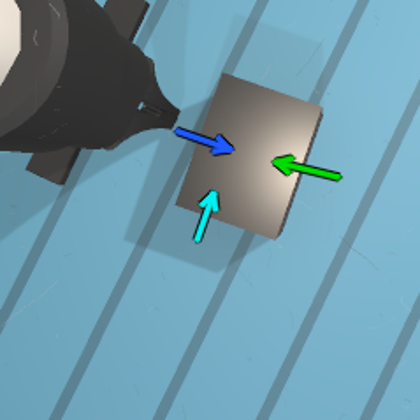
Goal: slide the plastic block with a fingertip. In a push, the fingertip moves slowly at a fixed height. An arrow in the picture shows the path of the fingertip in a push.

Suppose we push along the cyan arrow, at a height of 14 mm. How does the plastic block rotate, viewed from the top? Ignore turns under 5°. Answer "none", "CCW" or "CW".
CW
